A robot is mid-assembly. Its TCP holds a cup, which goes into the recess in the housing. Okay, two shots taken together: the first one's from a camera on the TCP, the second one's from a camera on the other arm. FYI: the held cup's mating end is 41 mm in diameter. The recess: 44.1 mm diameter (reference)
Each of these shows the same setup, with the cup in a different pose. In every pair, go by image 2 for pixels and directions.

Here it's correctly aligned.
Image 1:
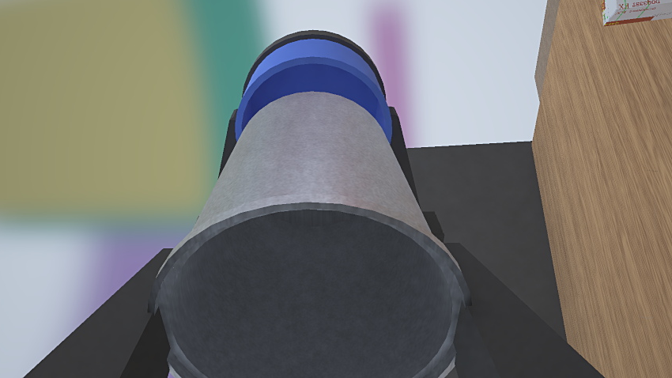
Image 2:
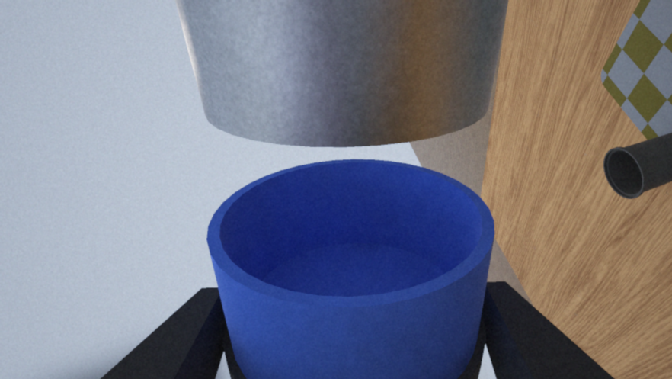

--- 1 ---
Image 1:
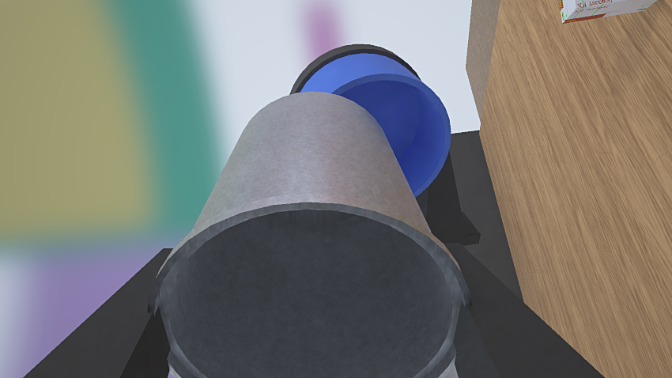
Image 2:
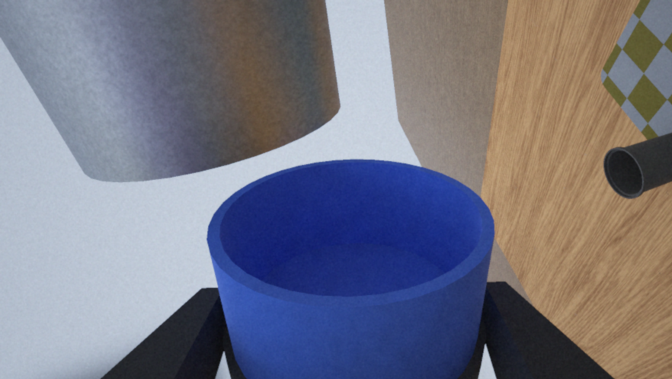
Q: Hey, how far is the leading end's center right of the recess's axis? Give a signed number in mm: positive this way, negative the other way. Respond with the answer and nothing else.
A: -20.3
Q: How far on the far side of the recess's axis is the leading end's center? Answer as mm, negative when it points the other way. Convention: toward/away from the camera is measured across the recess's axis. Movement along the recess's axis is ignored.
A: 8.6
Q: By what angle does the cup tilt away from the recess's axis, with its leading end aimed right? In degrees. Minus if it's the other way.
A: 8
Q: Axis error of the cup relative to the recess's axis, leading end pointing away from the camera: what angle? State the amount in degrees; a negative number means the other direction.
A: -2

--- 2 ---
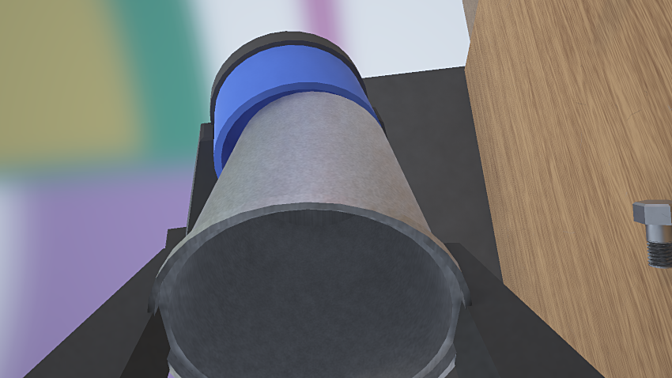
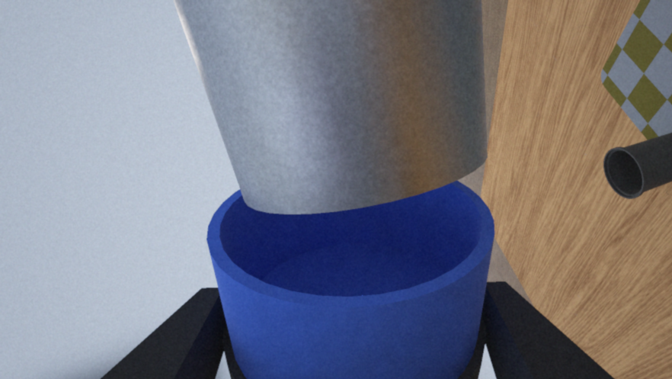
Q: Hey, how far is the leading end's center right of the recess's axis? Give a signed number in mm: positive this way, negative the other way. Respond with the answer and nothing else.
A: 2.3
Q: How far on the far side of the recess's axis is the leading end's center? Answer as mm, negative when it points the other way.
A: 2.7
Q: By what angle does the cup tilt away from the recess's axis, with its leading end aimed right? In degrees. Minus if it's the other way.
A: 10
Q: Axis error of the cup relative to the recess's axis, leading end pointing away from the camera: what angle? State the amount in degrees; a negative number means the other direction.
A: -10
